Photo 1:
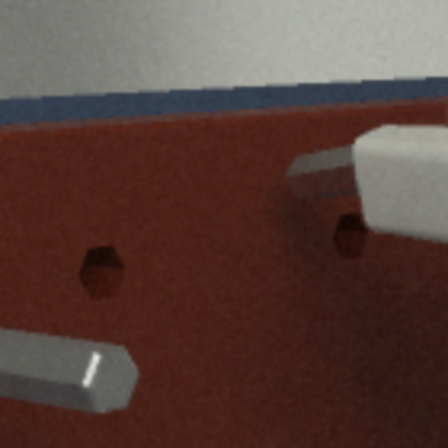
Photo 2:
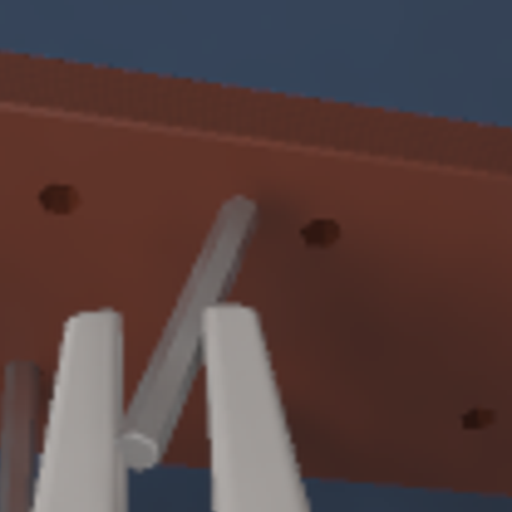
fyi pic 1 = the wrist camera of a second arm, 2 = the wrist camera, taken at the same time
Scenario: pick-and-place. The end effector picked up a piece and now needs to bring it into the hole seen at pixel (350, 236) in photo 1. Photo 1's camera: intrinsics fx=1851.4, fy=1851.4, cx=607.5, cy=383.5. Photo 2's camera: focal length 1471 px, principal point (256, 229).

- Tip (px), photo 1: (305, 178)
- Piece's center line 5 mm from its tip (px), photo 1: (332, 173)
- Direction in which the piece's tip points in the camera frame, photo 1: [-0.58, -0.01, 0.81]
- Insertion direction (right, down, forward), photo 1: [-0.82, -0.11, 0.56]
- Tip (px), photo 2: (241, 211)
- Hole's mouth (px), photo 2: (321, 233)
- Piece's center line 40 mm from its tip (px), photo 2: (136, 452)
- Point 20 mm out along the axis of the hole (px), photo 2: (343, 369)
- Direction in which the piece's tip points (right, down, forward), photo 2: [0.20, -0.50, 0.84]
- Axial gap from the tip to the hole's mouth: 5 mm
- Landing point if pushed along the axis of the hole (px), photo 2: (238, 177)
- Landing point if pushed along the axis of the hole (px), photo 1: (261, 175)

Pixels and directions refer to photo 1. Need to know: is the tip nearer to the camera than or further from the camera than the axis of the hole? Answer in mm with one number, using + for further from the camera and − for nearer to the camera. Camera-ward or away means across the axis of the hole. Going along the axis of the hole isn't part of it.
-12

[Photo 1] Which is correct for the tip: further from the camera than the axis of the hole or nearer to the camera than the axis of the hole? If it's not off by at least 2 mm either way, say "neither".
Nearer

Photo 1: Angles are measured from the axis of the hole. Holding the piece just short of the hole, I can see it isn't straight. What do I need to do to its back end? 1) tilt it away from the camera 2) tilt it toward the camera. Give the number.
1

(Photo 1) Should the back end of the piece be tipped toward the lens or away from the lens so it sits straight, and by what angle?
Away from the lens, 20°

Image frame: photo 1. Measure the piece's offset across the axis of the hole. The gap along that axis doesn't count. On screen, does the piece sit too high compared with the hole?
Yes

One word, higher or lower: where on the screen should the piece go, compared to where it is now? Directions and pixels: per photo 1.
lower

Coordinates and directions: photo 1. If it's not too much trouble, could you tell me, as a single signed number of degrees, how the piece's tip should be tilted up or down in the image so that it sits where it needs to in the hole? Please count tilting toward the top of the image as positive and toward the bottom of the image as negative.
+6°
